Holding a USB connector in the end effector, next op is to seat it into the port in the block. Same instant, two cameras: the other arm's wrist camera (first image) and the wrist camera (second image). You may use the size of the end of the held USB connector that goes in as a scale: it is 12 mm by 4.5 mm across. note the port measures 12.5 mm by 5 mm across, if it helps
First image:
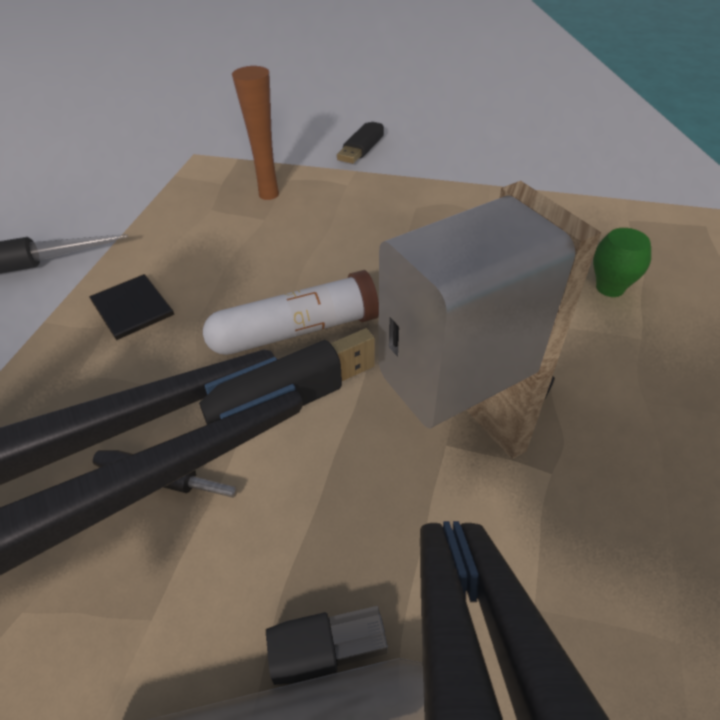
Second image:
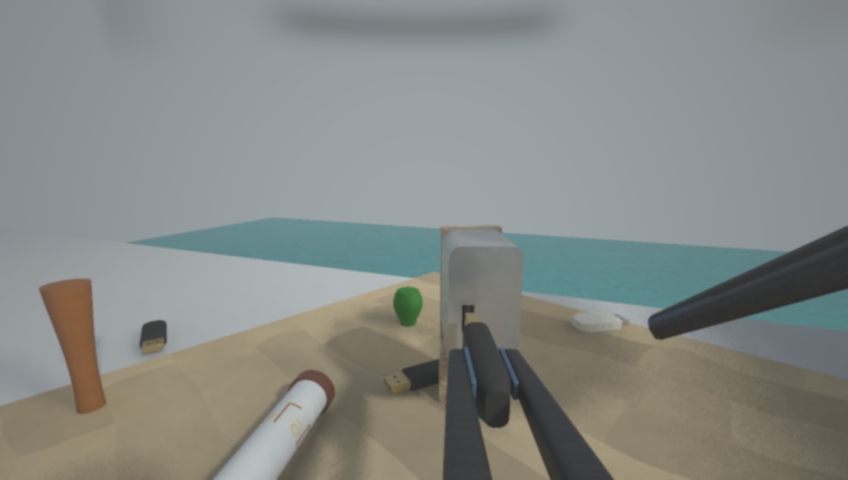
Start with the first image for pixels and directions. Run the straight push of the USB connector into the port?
Yes. It's lined up and straight, so slide it straight in.
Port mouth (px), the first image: [393, 337]
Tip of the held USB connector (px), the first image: [370, 347]
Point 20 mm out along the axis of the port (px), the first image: [332, 364]
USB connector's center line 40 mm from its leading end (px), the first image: [238, 406]
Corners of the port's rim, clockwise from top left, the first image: [389, 316], [399, 326], [398, 357], [388, 347]
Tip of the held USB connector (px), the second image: [470, 327]
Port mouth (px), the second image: [467, 319]
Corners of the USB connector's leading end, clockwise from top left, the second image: [465, 312], [477, 312], [476, 341], [464, 341]
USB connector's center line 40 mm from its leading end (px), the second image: [490, 389]
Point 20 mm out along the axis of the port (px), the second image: [475, 342]
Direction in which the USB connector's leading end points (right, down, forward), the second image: [-0.02, -0.21, 0.98]
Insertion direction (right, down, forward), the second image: [-0.02, -0.21, 0.98]
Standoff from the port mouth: 8 mm
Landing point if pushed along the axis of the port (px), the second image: [468, 319]
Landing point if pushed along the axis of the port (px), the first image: [393, 337]

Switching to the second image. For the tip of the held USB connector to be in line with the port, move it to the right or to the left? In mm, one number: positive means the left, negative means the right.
0
